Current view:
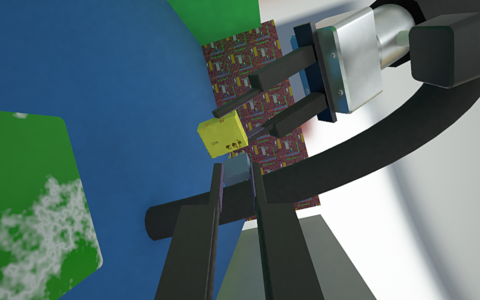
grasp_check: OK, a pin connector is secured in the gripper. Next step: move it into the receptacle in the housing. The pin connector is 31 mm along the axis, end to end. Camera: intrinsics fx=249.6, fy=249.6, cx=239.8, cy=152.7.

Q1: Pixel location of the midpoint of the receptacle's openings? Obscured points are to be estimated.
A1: x=233, y=144
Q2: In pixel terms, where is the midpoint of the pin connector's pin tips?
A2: x=236, y=153
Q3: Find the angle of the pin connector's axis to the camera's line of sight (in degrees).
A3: 28°
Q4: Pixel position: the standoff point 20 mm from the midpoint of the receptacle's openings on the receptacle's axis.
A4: x=233, y=156
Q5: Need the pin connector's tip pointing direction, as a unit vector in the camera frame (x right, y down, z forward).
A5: [-0.03, -0.46, 0.89]
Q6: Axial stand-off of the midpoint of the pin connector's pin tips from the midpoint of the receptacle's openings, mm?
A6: 25.0 mm
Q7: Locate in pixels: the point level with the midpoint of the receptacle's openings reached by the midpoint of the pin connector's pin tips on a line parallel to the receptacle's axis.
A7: x=236, y=139
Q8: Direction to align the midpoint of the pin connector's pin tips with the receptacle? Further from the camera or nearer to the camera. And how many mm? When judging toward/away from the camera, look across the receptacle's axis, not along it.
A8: further, 4.9 mm
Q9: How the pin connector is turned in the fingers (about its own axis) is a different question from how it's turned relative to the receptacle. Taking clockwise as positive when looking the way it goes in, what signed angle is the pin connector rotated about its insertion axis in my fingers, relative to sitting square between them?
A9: -21°
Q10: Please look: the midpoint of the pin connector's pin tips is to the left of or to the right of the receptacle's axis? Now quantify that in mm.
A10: right, 2.2 mm
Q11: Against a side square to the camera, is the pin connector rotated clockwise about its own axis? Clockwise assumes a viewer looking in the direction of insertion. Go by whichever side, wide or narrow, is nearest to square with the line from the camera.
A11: no
